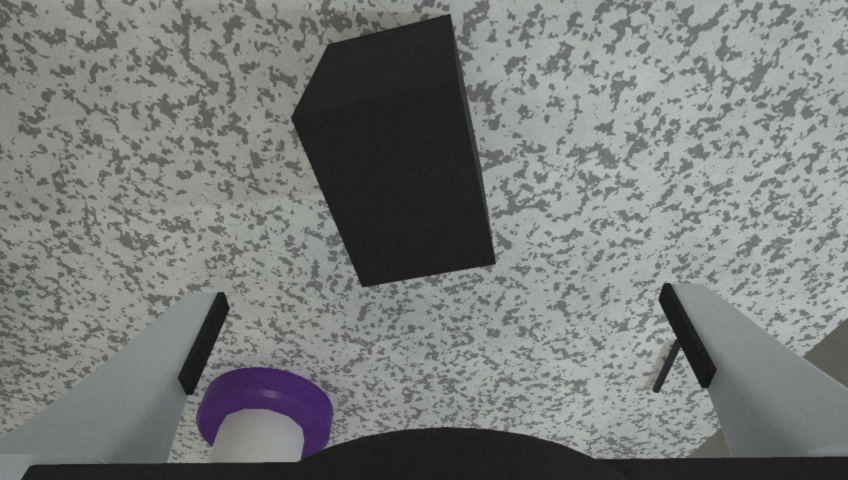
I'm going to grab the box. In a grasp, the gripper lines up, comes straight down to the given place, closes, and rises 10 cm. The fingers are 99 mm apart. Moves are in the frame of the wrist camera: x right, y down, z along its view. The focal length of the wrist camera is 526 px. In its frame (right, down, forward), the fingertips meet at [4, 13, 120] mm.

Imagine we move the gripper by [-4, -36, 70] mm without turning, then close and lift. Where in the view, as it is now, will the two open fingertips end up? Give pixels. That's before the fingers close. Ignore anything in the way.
[288, 179] and [561, 172]

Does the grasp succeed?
Yes
